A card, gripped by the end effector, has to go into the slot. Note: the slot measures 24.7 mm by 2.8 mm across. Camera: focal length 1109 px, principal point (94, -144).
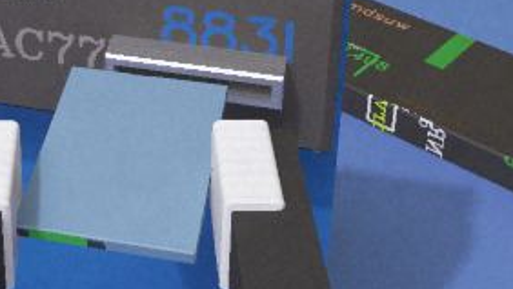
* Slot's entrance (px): (191, 82)
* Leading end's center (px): (149, 80)
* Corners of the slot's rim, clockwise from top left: (114, 64), (272, 86), (271, 101), (114, 79)
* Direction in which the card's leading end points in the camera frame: [0.23, -0.49, 0.84]
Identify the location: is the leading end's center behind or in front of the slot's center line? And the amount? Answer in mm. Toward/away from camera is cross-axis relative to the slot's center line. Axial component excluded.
0.0 mm
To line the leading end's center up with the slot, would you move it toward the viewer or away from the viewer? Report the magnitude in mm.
0.0 mm
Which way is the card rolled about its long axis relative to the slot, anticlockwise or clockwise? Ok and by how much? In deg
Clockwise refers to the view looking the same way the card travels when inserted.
0°
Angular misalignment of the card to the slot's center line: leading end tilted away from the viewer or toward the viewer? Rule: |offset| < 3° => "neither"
Toward
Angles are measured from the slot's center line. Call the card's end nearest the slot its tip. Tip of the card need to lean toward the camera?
No
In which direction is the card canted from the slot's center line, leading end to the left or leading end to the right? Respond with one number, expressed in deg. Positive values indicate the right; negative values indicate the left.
-3
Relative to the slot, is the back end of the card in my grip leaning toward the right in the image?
Yes
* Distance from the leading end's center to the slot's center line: 6.3 mm
